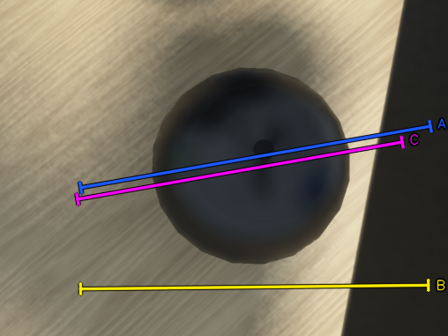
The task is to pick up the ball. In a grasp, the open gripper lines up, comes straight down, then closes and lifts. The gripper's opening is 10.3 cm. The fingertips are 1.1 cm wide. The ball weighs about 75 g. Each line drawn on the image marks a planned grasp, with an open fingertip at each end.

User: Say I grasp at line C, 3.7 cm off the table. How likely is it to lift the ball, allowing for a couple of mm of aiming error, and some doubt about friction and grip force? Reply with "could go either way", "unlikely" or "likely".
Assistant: likely
